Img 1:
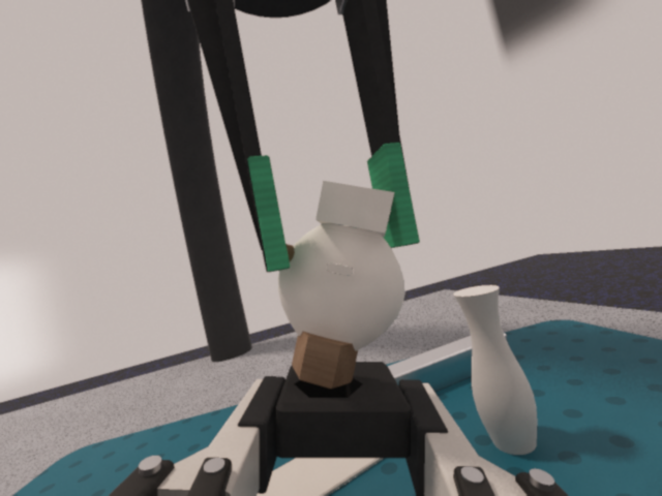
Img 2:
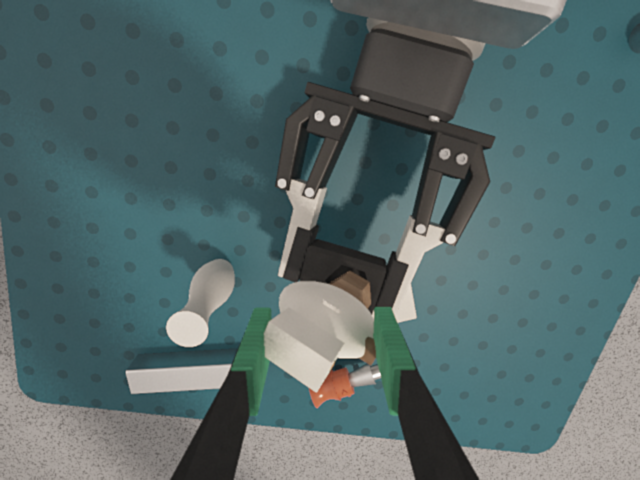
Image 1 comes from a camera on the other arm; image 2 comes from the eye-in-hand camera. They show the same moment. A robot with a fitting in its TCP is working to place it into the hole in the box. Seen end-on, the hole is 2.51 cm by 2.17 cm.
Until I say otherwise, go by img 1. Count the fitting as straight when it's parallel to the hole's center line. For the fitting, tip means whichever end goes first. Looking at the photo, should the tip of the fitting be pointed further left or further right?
It should be pointed further right.
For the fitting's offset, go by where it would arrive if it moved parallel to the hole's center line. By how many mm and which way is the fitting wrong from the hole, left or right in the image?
2.8 mm left
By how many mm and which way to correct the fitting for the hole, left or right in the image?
2.8 mm right
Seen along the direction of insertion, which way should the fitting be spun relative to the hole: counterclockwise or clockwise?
It should be spun counterclockwise.
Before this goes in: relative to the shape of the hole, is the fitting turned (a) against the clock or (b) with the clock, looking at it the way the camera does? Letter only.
b
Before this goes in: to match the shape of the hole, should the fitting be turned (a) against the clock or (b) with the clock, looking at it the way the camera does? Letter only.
a
